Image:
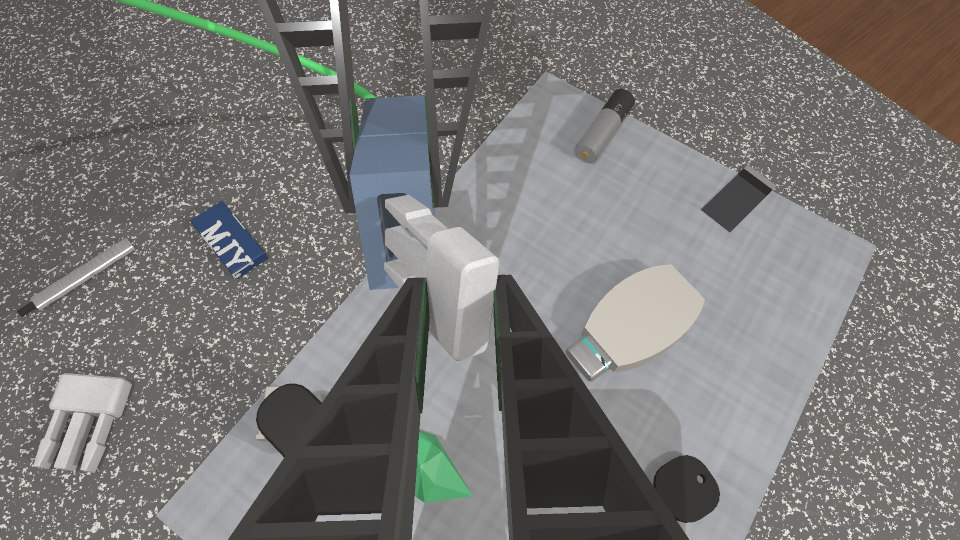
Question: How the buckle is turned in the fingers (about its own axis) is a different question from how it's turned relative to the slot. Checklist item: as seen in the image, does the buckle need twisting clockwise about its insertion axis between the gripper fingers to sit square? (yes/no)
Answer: No
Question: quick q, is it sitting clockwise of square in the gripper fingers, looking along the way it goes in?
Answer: yes
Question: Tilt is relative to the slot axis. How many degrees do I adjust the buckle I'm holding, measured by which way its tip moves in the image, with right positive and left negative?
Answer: 29.5°
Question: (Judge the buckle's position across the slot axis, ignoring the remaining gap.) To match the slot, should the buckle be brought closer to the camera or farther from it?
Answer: Farther
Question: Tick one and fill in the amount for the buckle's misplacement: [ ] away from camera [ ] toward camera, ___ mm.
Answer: Toward camera, 2.1 mm
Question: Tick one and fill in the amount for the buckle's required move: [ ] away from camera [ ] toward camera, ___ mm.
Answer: Away from camera, 2.1 mm
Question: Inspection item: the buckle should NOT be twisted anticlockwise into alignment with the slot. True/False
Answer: False
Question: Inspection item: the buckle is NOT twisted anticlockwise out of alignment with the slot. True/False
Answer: True
